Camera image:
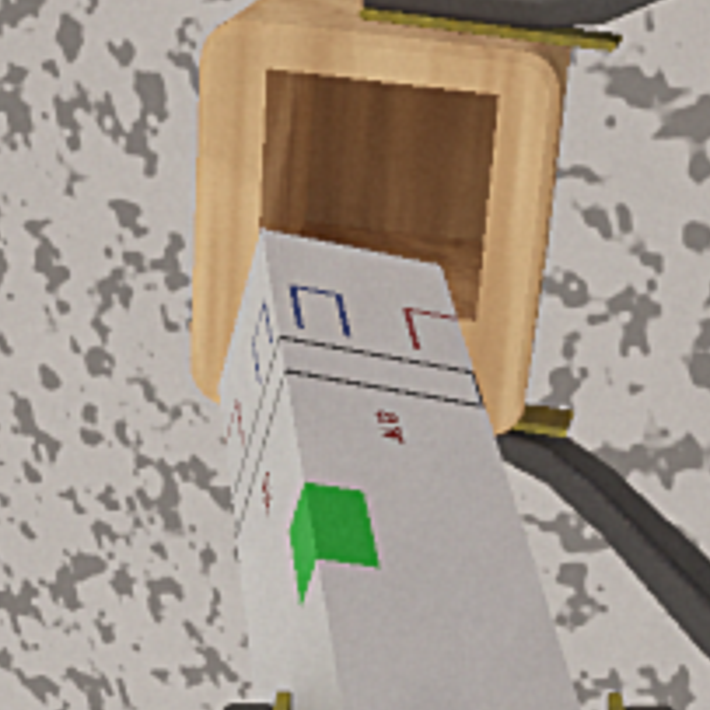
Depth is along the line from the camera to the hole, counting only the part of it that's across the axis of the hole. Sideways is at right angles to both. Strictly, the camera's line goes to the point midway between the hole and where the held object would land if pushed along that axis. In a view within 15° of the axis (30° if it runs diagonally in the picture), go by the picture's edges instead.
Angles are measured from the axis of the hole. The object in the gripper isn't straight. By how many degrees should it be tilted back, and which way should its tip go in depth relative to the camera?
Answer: 6.5°, tip away from the camera
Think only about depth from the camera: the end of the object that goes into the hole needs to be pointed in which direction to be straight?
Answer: Away from the camera
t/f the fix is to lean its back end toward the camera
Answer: true
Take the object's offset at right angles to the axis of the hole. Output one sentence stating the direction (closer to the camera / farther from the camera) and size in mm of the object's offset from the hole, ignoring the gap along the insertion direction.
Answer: The object is 7.3 mm farther from the camera.
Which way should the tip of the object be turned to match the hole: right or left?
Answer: Right
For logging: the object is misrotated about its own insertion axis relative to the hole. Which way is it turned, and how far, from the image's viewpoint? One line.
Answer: clockwise 11.7 degrees
